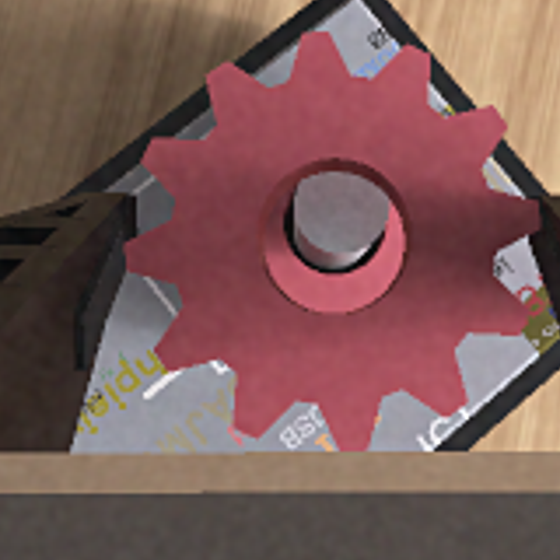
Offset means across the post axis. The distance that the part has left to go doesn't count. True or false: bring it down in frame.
False

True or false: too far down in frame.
True

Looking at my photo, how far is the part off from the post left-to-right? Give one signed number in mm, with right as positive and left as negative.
-1.4 mm
